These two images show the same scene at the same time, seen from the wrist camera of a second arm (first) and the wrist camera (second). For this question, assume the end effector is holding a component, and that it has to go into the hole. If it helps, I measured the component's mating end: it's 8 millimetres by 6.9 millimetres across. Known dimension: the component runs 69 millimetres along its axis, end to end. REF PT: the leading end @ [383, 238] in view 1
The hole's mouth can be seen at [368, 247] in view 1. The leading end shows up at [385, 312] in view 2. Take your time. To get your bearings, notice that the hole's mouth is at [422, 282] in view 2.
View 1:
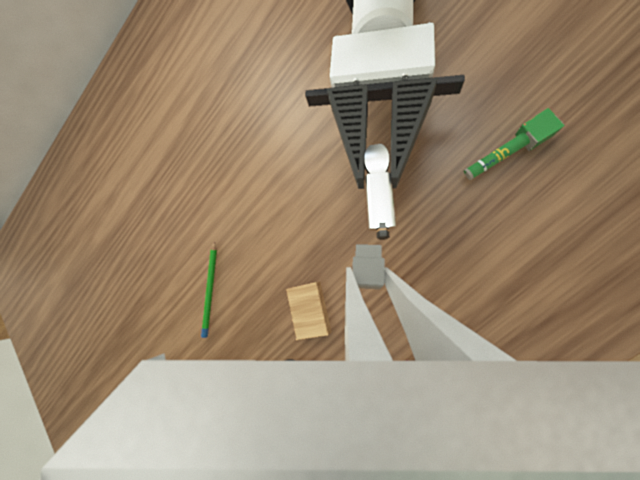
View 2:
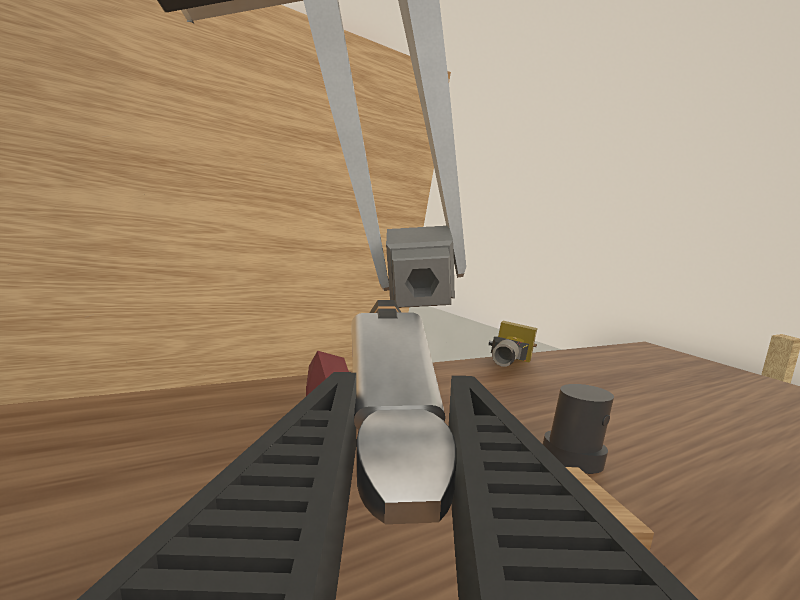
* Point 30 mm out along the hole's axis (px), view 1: [368, 201]
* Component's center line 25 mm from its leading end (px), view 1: [380, 202]
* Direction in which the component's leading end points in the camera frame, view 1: [0.00, 0.94, -0.33]
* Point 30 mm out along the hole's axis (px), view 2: [426, 332]
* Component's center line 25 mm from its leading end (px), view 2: [392, 364]
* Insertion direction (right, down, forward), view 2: [0.00, -0.37, 0.93]
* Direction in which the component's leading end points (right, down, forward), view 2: [-0.08, -0.42, 0.90]
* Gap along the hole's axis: 7 mm
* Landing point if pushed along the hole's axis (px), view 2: [385, 300]
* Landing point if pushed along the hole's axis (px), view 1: [383, 249]
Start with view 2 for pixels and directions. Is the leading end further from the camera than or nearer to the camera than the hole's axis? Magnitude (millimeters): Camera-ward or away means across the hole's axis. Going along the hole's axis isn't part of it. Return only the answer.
5 mm further
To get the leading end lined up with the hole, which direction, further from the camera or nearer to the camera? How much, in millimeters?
5 mm nearer
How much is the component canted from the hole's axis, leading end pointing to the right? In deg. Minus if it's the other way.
-4
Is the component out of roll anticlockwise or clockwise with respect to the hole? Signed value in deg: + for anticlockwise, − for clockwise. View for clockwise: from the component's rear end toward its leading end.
-5
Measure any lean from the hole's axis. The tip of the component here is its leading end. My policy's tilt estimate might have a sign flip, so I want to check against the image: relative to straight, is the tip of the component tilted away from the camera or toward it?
The tip is tilted toward the camera.
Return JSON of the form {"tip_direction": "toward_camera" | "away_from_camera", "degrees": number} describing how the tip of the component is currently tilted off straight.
{"tip_direction": "toward_camera", "degrees": 3}
